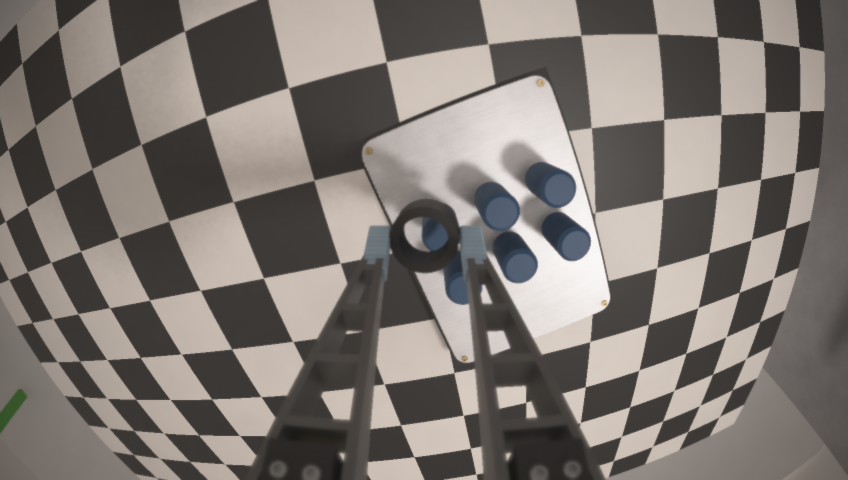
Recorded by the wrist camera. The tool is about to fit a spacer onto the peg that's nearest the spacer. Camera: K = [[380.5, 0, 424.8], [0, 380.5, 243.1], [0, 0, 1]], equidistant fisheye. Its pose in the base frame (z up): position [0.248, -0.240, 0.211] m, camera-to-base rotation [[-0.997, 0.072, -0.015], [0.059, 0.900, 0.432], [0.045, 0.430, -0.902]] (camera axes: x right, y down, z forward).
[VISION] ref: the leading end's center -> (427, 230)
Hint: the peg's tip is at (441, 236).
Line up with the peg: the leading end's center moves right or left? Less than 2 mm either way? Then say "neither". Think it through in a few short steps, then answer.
Leading end at (427, 230), peg at (441, 236)
Gap along the axis ≈ 12.6 mm
Pushed straight on, it lands at (426, 222)
Its miss has a component of 13.5 px left
Scale that way ≈ 2.08 px/mm
Offset = 13.5 / 2.08 = 6.5 mm
So: right
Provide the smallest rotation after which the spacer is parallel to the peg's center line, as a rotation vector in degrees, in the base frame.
[0, -6, -1]
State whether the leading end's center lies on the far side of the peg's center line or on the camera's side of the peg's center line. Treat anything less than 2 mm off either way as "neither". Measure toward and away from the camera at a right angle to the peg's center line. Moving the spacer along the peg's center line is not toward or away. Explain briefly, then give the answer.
Leading end at (427, 230), peg at (441, 236)
Gap along the axis ≈ 12.6 mm
Pushed straight on, it lands at (426, 222)
Its miss has a component of 15.6 px towards the camera
Scale that way ≈ 1.98 px/mm
Offset = 15.6 / 1.98 = 7.9 mm
So: camera's side
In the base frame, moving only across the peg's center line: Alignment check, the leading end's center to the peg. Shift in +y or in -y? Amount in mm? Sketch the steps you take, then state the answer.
Move right ≈ 6.5 mm, along [-1.00, -0.02, 0.04]
Move away from the camera ≈ 7.9 mm, along [-0.02, 0.99, 0.11]
y: 6.5 × -0.02 + 7.9 × 0.99 = 7.7 mm
So: 7.7 mm +y
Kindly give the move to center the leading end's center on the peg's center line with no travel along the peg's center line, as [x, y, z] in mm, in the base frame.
[-6.6, 7.7, 1.1]
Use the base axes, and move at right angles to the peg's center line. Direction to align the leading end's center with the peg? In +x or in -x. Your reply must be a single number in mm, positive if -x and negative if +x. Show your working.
Move right ≈ 6.5 mm, along [-1.00, -0.02, 0.04]
Move away from the camera ≈ 7.9 mm, along [-0.02, 0.99, 0.11]
x: 6.5 × -1.0 + 7.9 × -0.02 = -6.7 mm
So: 6.7
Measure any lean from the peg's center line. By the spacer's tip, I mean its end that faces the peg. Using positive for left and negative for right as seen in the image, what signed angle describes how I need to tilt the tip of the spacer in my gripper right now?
6°
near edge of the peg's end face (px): (440, 221)
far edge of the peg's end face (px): (442, 251)
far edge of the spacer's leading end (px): (429, 260)
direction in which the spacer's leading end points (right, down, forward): [0.10, -0.33, 0.94]
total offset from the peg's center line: 10.2 mm
